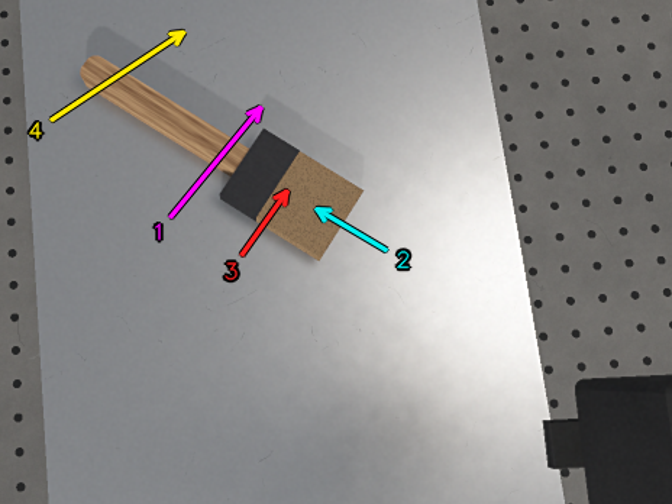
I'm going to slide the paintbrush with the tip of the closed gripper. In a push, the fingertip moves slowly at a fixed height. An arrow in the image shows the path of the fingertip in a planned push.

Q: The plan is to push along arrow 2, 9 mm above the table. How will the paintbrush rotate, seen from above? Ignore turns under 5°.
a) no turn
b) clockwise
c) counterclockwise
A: a
